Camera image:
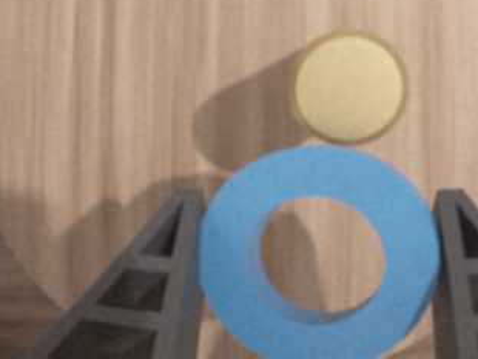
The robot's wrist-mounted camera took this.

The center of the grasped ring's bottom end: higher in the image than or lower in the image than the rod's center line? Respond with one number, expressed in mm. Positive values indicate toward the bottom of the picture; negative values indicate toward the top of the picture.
+29.2
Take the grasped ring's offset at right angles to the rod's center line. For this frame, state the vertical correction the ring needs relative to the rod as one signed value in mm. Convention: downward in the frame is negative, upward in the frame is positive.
+29.2 mm
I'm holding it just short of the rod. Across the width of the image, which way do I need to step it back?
To the right.
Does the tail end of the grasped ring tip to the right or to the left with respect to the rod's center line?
left
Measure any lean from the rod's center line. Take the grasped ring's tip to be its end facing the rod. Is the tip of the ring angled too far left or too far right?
Too far right
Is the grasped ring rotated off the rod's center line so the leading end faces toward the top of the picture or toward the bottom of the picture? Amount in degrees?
down, 7 degrees
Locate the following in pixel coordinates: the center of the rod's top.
[349, 88]
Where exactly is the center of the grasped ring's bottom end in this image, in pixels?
[323, 253]
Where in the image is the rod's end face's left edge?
[296, 89]
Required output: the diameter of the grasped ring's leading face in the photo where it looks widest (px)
227 px
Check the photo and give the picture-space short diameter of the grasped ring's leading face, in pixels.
209 px
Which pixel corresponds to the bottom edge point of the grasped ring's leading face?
[320, 354]
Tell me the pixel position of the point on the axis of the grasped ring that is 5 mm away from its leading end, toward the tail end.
[317, 258]
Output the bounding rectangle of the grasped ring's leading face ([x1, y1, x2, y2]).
[214, 145, 439, 354]
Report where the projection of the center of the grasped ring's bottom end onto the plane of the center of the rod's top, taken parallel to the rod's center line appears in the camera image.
[323, 243]
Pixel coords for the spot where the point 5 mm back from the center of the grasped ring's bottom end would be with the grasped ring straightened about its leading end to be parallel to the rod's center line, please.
[323, 261]
